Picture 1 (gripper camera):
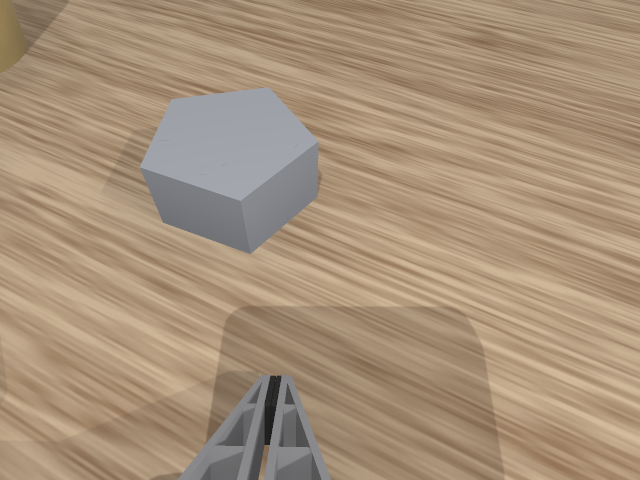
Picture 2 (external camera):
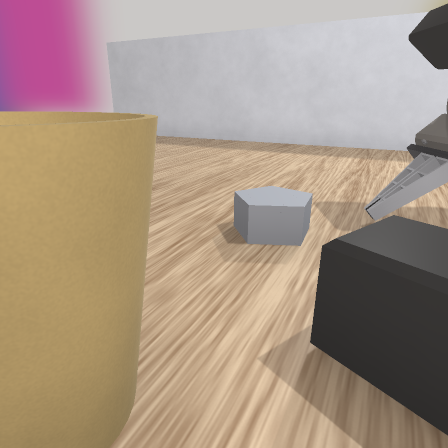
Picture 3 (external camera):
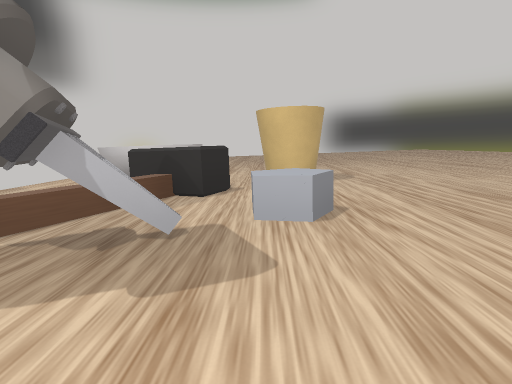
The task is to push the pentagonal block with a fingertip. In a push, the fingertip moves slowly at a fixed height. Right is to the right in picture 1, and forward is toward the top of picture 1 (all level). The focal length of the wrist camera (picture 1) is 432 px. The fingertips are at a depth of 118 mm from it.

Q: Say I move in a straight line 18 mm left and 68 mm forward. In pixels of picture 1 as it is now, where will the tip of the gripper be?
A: (239, 205)

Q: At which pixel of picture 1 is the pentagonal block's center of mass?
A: (234, 165)

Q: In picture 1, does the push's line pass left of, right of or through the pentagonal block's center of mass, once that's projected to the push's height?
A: Through it

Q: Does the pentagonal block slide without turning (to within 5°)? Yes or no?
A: Yes

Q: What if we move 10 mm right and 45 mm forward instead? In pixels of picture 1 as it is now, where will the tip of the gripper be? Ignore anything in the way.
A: (314, 258)

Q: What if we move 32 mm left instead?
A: (159, 393)

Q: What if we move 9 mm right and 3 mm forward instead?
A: (308, 381)
